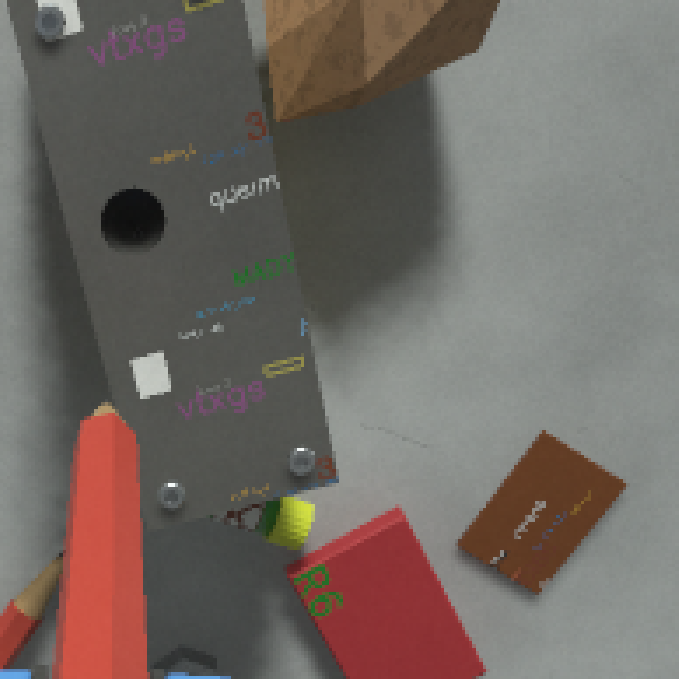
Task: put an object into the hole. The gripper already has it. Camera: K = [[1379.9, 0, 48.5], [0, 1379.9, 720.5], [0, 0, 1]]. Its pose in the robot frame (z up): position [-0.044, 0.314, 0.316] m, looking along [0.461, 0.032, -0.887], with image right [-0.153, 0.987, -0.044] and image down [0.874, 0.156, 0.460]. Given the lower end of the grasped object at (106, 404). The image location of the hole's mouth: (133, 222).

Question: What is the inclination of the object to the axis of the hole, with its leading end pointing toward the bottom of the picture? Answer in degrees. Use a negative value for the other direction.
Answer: 0
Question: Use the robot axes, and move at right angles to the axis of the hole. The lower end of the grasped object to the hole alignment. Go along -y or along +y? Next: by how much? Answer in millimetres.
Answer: -y, 0.3 mm
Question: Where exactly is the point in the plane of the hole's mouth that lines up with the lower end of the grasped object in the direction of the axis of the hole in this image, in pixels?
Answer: (106, 382)
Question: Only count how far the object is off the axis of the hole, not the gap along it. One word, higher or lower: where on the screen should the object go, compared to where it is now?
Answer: higher
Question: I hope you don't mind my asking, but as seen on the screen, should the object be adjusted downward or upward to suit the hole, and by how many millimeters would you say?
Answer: Upward, 25.2 mm
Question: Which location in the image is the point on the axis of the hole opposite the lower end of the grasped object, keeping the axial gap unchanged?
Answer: (134, 235)
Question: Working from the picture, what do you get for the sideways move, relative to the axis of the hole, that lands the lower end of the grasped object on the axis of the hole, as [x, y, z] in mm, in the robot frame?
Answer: [-25.5, -0.3, 0.0]
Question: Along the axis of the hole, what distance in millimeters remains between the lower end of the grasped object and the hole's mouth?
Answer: Hard to tell when looking along the axis: about 7 to 31 mm. A look from the side would help.
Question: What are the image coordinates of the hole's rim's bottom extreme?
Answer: (132, 256)
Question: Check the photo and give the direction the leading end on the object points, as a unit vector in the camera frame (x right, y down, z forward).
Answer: [0.04, -0.46, 0.89]
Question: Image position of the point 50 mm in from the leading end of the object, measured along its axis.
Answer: (103, 507)
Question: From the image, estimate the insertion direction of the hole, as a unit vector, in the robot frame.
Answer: [0.00, 0.00, -1.00]
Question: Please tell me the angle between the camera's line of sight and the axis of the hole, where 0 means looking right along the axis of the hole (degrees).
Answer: 8°
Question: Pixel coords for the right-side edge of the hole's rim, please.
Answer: (165, 222)
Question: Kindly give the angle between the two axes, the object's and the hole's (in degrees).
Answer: 0°
